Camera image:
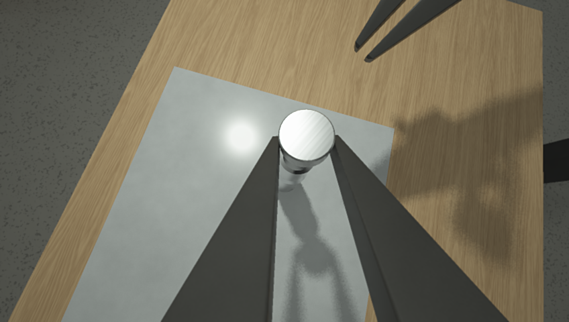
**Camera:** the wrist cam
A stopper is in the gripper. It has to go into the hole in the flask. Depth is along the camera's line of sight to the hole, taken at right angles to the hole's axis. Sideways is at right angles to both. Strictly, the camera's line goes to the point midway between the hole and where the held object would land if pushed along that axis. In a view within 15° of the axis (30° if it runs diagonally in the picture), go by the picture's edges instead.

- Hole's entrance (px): (297, 156)
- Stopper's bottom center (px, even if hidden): (303, 153)
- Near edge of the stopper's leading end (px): (297, 164)
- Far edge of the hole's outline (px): (304, 144)
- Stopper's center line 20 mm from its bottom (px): (304, 144)
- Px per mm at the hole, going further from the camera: 1.1
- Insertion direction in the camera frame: [-0.09, 0.23, 0.97]
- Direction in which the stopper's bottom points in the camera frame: [0.02, 0.27, 0.96]
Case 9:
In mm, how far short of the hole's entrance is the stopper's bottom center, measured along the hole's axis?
Hard to tell from this far: probably 15 to 36 mm. A closer look would help.
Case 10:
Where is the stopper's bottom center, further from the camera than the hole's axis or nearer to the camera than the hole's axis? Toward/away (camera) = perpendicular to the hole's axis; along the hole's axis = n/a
Nearer
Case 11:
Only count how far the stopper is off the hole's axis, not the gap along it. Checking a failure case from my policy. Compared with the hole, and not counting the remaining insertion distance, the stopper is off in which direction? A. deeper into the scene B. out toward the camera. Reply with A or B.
B
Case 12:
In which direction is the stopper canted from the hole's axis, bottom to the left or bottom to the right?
Right
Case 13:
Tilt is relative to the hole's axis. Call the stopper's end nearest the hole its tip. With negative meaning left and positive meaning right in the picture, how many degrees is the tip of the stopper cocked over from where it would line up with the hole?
6°
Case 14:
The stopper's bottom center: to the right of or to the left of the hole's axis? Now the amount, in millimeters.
2.9 mm right
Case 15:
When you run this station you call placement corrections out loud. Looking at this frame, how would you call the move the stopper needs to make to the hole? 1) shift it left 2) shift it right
1
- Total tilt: 7°
